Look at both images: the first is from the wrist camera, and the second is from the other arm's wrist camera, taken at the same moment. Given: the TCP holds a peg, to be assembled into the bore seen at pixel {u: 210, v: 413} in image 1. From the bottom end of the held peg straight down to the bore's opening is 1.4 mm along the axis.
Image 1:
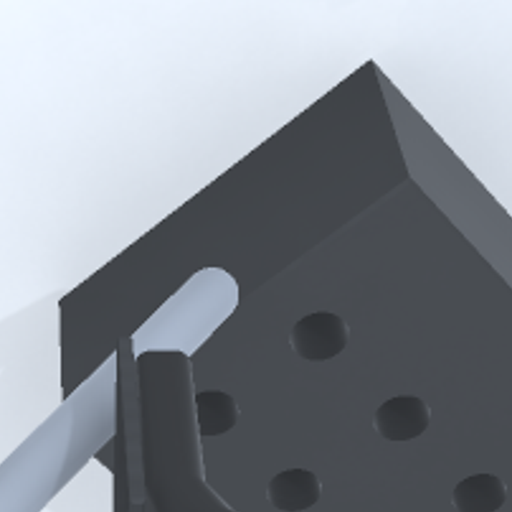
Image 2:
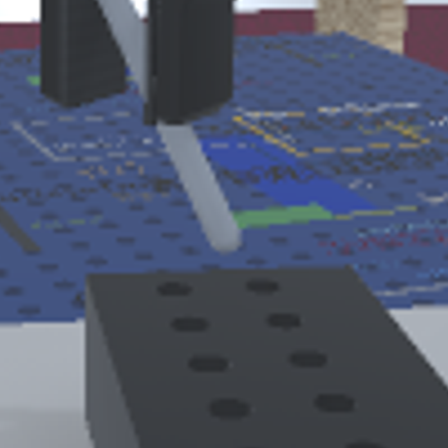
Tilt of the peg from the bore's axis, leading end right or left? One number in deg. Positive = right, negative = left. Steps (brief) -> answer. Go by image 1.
Leading end at [223, 282]
30 mm back along its center line: [58, 448]
If it were straight, that would be at [256, 486]
The difference has a component of 190.5 px left
At about 12.17 px/mm, that's 190.5 / 12.17 = 15.7 mm
Its tail end leans asin(15.7 / 30) = 32° that way, so its leading end points right
=> 32
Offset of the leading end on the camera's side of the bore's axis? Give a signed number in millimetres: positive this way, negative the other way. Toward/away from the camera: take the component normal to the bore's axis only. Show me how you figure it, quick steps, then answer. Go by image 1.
Image 1: leading end at [223, 282], bore at [210, 413]
Image 2: leading end at [231, 251], bore at [173, 289]
Let g be the gap along the axis, d the offset away from image 1's camera, and s the offset to the right in image 1
s ≈ 3.1 mm
In image 1 it looks -12.0 mm out along the axis: 0.61 g + 0.79 d - 0.01 s = -12.0
In image 2 it looks 6.3 mm out along the axis: 0.93 g - 0.33 d - 0.14 s = 6.3
Solving: g = 1.5 mm, d = -16.3 mm
=> 16.3
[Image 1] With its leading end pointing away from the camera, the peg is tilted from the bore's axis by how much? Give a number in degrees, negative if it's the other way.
7
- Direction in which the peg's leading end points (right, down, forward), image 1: [0.53, -0.52, 0.67]
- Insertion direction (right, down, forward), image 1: [0.00, -0.62, 0.78]
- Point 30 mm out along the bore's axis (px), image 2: [179, 94]
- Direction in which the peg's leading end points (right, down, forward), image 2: [0.42, 0.91, 0.05]
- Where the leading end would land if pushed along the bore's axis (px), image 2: [231, 260]
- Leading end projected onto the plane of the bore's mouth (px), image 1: [222, 274]
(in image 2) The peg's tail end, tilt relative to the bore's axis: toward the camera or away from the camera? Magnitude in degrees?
Away, 19 degrees
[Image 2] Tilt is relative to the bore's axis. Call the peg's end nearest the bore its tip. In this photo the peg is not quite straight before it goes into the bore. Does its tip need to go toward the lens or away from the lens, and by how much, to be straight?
Away from the lens, 19°
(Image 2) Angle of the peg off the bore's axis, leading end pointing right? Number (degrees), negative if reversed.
27
